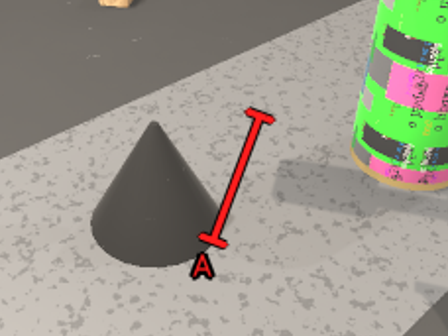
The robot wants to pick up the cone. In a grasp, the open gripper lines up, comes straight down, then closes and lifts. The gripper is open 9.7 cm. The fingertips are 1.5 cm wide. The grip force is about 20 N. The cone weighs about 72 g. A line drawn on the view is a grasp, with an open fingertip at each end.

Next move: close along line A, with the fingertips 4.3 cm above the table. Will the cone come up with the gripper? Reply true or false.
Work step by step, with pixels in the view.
Open fingertips: (213, 240) and (259, 116)
Way in: clear.
Between the pads: nothing. They close 2.3 cm to the side of it.
Answer: false
